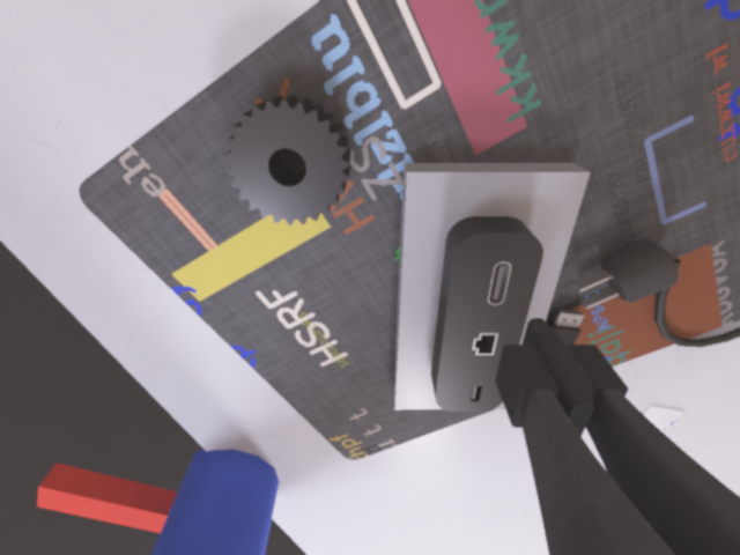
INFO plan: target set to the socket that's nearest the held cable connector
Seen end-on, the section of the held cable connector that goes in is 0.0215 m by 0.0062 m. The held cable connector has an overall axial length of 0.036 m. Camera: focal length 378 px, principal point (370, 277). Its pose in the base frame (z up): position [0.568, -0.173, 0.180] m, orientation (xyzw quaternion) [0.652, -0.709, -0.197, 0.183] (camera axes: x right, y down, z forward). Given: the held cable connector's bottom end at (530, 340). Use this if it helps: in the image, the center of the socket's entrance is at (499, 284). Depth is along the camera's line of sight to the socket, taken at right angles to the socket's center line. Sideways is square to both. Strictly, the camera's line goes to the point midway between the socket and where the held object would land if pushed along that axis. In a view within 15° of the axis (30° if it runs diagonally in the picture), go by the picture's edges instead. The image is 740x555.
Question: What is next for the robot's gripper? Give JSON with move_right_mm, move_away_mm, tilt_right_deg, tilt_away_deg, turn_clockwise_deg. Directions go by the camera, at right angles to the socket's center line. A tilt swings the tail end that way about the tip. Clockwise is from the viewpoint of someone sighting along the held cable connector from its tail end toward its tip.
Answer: {"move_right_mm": 0.0, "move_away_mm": 0.0, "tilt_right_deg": 0, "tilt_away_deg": 0, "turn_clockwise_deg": 0}
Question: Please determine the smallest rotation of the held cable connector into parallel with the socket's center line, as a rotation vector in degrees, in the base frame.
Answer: [0, 0, 0]
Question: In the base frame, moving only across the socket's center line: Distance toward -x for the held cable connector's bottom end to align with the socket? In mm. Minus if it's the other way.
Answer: 0.0
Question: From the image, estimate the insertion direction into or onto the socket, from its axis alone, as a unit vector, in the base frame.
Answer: [0.00, 0.00, -1.00]
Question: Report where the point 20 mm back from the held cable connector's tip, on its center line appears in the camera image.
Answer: (553, 381)
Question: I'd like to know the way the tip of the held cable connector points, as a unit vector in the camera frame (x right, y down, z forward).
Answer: [-0.01, -0.52, 0.86]
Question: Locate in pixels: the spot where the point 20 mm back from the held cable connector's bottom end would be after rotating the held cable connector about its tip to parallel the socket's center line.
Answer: (553, 381)
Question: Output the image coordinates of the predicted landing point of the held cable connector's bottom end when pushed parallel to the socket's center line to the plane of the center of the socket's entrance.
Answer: (499, 284)
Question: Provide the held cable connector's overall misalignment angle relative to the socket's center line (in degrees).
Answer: 0°
